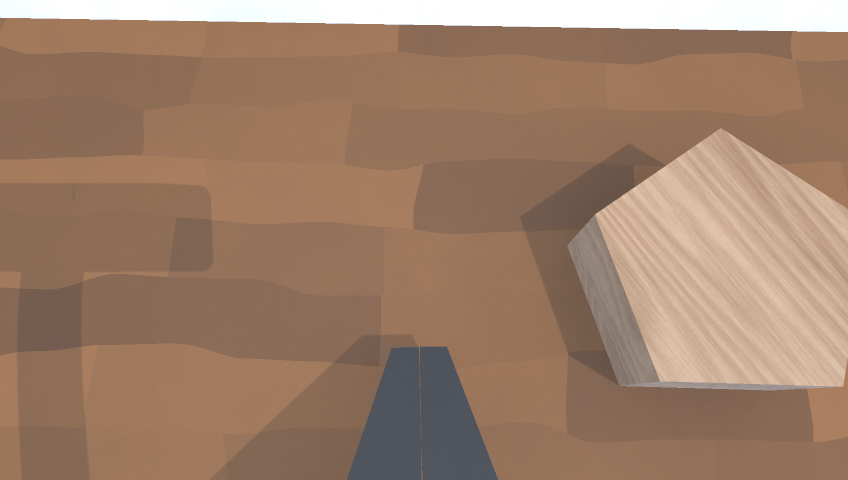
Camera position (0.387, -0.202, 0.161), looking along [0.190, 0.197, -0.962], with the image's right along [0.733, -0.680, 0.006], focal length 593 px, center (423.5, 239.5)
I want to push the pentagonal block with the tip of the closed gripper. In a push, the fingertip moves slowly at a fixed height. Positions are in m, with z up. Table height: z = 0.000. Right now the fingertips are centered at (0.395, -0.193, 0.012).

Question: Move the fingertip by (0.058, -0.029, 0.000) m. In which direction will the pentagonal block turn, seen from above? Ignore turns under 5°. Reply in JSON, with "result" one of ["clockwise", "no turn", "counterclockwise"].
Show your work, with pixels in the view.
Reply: The push goes from (419, 361) to (662, 289).
In the view, it goes mostly right.
The center of mass is at (709, 274). Projected to the push's height, it's at (705, 276).
The push's line passes through the center of mass.
Pushing right, through the center of mass, slides it with almost no turn.
Answer: {"result": "no turn"}
